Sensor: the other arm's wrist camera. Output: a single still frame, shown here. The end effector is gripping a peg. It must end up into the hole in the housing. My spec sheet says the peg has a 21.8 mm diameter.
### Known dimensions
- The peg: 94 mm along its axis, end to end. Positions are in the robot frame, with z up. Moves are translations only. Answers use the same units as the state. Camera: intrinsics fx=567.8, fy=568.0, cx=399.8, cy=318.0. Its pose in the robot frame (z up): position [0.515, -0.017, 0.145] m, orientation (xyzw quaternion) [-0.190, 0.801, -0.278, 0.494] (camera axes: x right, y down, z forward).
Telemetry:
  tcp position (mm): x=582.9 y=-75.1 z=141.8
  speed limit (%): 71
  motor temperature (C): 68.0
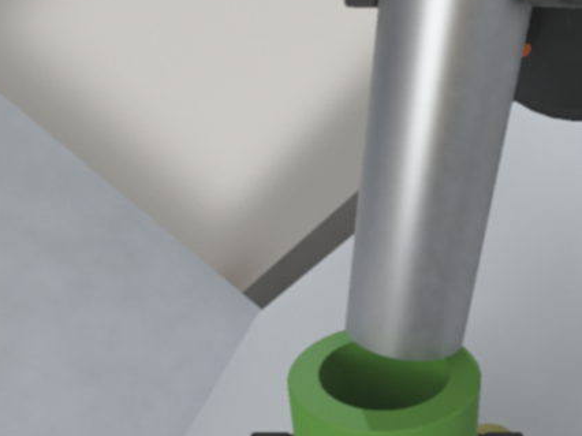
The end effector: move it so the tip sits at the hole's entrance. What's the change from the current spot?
x=-2.3 y=8.3 z=-0.4
